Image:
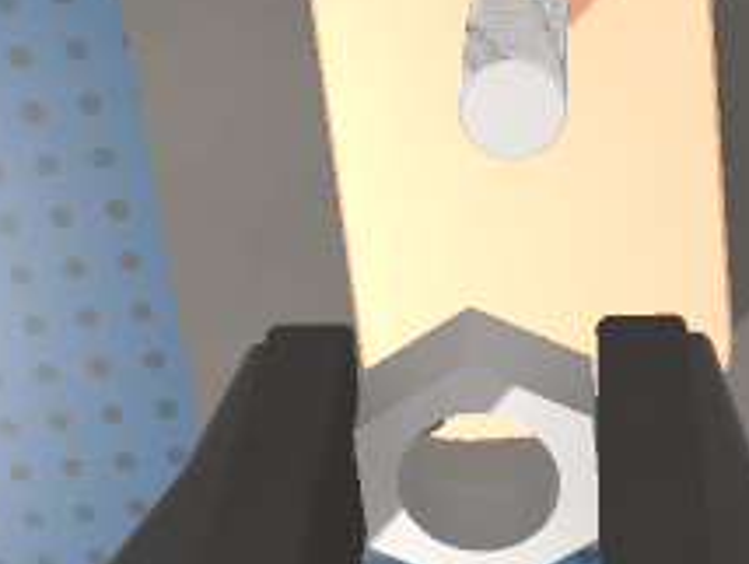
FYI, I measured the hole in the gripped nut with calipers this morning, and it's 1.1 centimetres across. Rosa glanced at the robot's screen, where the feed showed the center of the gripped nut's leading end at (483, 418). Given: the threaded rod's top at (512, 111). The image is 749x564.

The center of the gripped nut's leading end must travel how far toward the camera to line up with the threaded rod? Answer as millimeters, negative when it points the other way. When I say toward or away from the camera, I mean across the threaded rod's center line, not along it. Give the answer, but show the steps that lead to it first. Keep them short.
Leading end at (483, 418), threaded rod at (512, 111)
Gap along the axis ≈ 46.6 mm
Pushed straight on, it lands at (501, 146)
Its miss has a component of 35.3 px away from the camera
Scale that way ≈ 10.38 px/mm
Offset = 35.3 / 10.38 = 3.4 mm
=> 3.4
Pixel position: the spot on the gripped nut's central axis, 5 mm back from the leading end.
(480, 456)
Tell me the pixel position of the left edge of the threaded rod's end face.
(457, 108)
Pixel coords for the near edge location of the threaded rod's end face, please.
(515, 61)
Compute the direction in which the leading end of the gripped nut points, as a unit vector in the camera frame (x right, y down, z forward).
[0.12, -0.45, 0.89]
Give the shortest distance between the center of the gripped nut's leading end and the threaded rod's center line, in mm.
3.5 mm
